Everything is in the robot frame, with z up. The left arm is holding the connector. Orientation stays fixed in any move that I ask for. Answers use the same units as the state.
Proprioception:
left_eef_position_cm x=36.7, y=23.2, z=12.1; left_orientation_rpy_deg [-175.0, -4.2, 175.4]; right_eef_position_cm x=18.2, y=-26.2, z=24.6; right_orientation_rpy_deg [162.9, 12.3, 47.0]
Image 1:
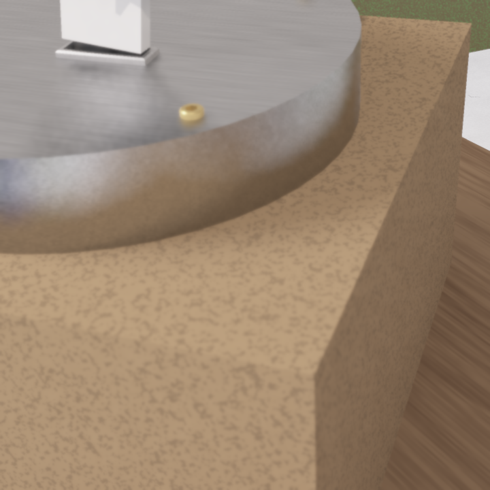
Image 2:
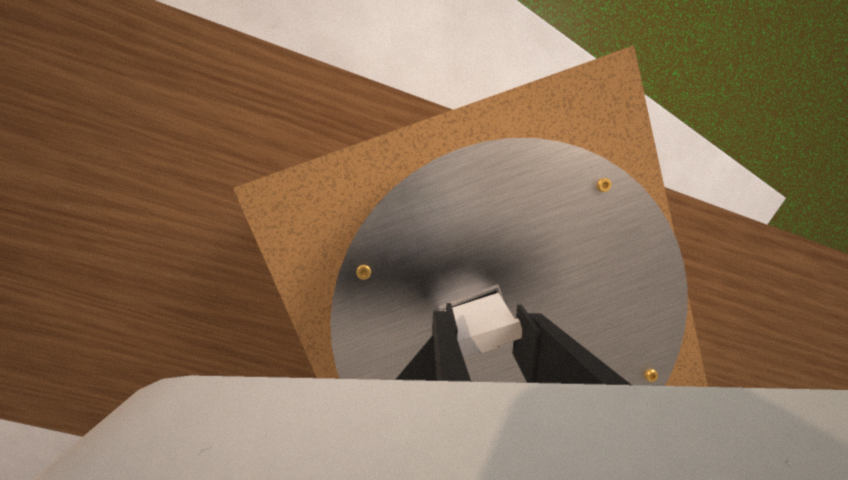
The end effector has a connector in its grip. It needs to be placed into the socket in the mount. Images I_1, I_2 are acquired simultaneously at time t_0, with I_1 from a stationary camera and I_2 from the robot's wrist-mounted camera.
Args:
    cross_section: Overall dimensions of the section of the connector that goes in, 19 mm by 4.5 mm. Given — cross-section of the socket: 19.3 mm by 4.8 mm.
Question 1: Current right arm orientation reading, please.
[162.9, 12.3, 47.0]

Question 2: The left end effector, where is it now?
x=36.7, y=23.2, z=12.1
